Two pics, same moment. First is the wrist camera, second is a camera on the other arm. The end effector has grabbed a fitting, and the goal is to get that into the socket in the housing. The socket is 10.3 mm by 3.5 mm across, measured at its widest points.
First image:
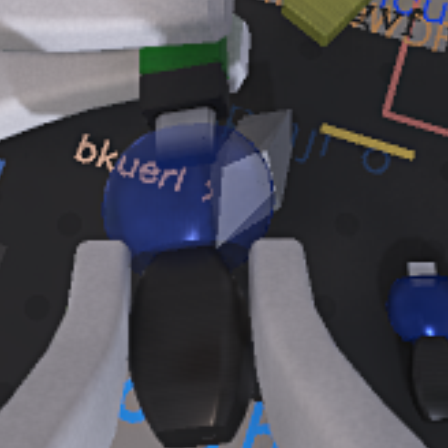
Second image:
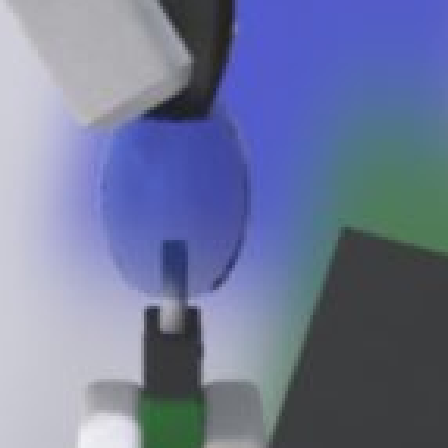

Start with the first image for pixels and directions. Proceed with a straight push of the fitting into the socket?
Yes. It's lined up and straight, so slide it straight in.
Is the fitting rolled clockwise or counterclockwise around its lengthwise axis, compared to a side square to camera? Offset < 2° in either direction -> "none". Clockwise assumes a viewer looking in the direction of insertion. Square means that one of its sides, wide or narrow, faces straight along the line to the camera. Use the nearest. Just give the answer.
counterclockwise
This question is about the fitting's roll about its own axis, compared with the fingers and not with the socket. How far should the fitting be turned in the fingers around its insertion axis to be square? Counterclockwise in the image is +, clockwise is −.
-14.5°
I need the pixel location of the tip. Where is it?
(185, 115)
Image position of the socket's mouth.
(185, 114)
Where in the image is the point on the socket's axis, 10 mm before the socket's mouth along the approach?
(186, 167)
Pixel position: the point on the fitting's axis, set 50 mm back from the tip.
(193, 424)
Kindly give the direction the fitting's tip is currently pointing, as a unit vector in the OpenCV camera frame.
[-0.03, -0.78, 0.62]
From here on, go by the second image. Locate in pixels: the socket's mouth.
(172, 323)
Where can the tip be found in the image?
(173, 321)
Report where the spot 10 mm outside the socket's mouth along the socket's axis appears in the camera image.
(172, 241)
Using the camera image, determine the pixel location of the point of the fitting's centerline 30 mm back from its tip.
(175, 69)
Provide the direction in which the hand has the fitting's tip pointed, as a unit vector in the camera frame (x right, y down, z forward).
[-0.01, 0.98, 0.19]
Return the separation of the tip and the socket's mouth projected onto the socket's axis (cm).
0.0 cm
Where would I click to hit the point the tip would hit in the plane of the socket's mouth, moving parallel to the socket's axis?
(173, 323)
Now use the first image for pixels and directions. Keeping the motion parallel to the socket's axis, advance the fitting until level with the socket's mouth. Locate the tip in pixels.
(185, 114)
